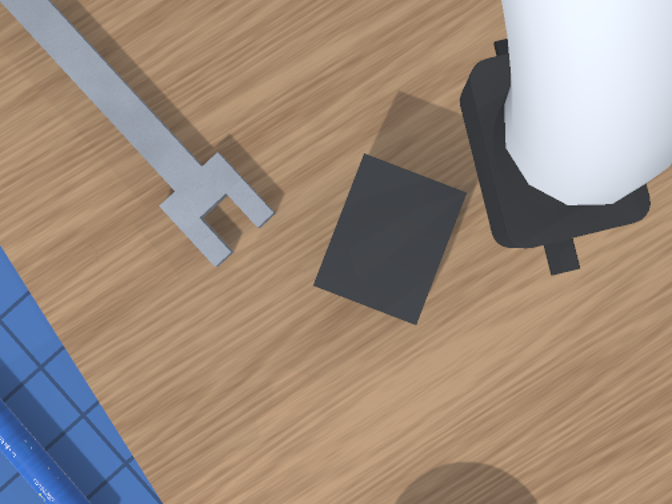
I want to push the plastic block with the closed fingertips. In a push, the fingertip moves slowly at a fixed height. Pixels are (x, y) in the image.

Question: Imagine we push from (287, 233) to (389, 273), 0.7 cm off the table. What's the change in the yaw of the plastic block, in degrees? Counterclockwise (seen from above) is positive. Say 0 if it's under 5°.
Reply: 46

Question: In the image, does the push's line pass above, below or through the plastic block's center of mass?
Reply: Below it
